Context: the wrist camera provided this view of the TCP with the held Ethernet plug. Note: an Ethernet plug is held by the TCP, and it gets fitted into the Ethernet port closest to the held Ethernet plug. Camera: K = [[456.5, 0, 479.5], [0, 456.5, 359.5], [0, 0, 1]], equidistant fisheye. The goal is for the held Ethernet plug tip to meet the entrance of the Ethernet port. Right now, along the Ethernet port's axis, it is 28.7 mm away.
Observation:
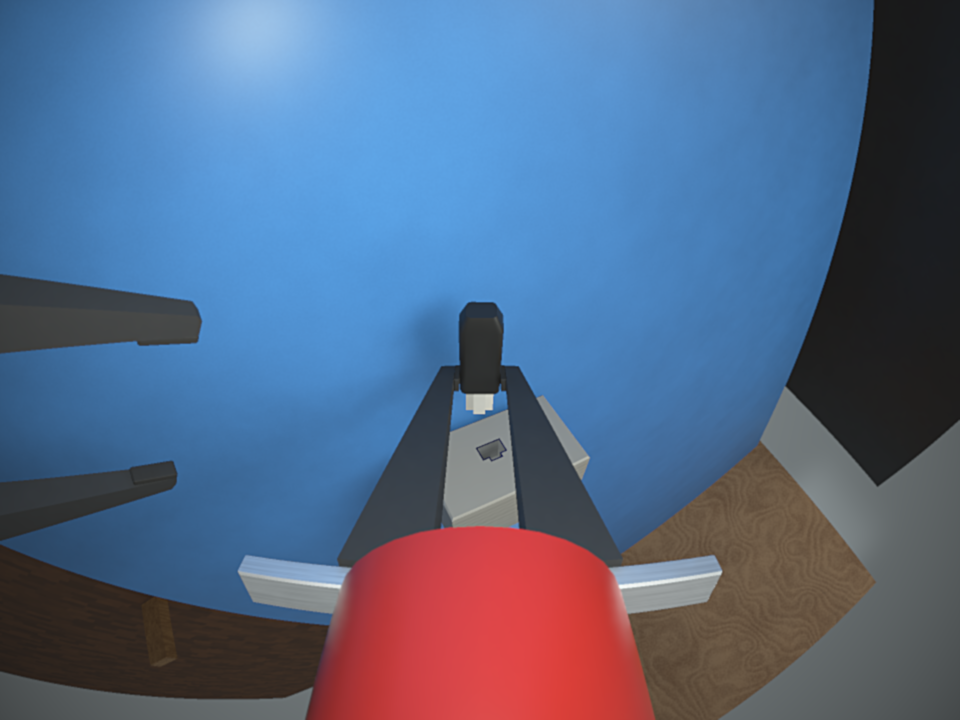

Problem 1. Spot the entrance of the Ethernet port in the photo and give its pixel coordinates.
(491, 449)

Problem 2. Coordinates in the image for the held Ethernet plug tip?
(479, 404)

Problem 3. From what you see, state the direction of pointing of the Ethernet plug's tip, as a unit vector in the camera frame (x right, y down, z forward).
[-0.01, 0.67, 0.74]

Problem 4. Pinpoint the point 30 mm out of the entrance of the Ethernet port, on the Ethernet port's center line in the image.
(493, 412)

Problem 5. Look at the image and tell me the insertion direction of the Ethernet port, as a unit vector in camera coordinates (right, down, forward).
[0.00, 0.70, 0.72]

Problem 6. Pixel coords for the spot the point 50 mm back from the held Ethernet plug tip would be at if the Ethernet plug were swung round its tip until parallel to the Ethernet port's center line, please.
(479, 319)

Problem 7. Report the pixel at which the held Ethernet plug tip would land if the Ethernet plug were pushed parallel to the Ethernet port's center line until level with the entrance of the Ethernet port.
(479, 440)

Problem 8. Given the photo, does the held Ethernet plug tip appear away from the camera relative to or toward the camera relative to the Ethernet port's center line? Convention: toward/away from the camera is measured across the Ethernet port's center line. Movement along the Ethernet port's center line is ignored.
away

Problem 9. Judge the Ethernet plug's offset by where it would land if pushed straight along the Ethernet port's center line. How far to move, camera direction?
5.3 mm toward the camera.

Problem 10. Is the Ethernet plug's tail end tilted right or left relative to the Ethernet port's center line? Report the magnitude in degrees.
right, 0.6°

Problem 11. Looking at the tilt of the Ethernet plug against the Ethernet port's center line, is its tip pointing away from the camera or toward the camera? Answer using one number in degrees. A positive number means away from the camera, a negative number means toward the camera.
2.3

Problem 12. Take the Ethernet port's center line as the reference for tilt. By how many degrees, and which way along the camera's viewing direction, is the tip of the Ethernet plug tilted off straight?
2.3° away from the camera

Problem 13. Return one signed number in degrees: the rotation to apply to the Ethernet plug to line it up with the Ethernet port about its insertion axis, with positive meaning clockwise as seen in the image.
-26.3

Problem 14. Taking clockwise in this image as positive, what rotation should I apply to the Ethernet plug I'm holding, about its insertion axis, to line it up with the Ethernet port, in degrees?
-26.3°

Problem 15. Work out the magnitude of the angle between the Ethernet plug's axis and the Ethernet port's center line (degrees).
2.4°
